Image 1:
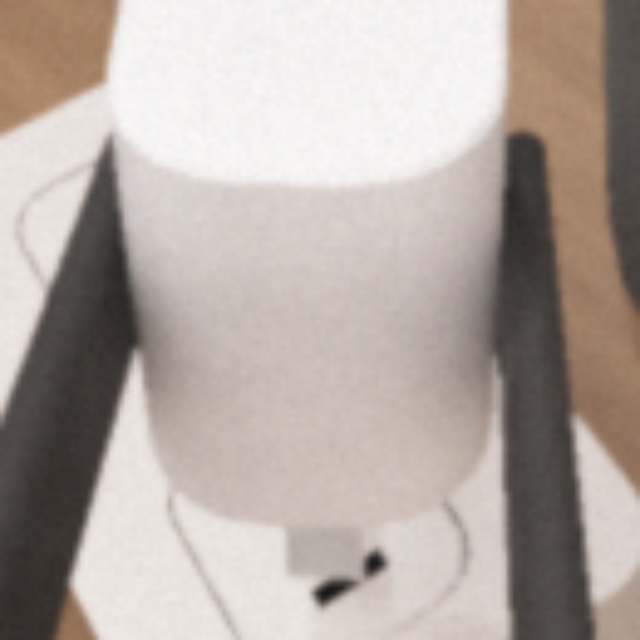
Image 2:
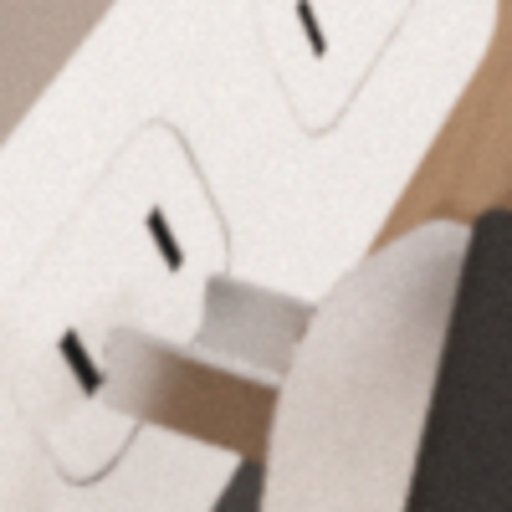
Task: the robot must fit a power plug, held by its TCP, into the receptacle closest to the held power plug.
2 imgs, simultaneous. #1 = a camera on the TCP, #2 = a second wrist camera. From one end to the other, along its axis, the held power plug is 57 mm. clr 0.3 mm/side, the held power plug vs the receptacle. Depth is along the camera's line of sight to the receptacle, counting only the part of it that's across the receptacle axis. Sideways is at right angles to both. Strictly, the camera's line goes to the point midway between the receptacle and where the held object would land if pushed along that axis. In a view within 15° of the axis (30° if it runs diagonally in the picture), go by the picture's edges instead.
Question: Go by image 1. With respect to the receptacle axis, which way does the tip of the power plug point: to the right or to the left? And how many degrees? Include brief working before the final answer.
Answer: Tip at (329, 505)
50 mm back along its center line: (315, 96)
If it were straight, that would be at (200, 116)
The difference has a component of 114.7 px to the right
At about 14.28 px/mm, that's 114.7 / 14.28 = 8.0 mm
Its rear end leans asin(8.0 / 50) = 9° that way, so its tip points to the left
So: left, 9°
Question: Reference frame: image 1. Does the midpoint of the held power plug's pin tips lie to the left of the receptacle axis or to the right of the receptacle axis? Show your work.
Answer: Tip at (329, 505), receptacle at (315, 522)
Gap along the axis ≈ 3.7 mm
Pushed straight in, it lands at (337, 529)
Its miss has a component of 19.0 px to the right
Scale that way ≈ 11.74 px/mm
Offset = 19.0 / 11.74 = 1.6 mm
So: right
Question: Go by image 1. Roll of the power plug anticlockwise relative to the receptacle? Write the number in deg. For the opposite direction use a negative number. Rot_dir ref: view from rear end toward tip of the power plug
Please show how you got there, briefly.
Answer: Across its tip, its midline runs from (293, 505) to (366, 506)
Matched to the receptacle, that would run from (296, 522) to (362, 489)
So it's rolled about 31° clockwise
So: -31
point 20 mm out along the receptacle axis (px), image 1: (269, 388)
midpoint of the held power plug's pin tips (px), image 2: (157, 334)
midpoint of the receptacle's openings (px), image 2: (123, 300)
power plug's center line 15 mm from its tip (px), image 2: (323, 392)
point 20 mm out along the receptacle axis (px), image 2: (341, 338)
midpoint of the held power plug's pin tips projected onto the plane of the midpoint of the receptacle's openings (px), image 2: (118, 327)
